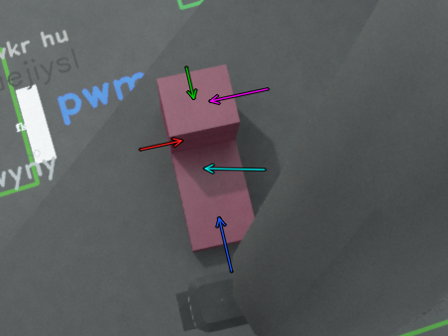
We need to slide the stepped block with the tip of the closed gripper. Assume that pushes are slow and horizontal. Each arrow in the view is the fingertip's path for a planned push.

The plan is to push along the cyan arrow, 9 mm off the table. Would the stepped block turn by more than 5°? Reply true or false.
true

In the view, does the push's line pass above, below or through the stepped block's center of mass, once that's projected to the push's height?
Below it

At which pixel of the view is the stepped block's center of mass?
(202, 138)

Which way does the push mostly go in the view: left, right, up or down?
left
